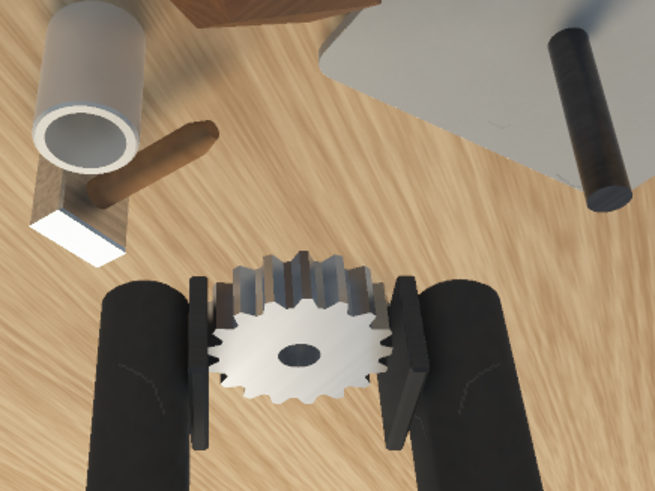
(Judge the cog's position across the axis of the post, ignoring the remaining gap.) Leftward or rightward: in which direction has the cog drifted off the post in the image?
Leftward
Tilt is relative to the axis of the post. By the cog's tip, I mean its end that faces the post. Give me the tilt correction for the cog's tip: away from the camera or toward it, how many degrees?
Toward the camera, 4.5°
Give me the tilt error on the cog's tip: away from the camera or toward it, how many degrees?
Away from the camera, 4.5°
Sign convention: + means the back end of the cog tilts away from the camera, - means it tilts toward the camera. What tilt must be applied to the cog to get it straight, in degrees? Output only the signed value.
+4.5
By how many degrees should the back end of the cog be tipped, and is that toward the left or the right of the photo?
1.9°, toward the left.
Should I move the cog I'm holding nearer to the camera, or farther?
I should move it nearer.
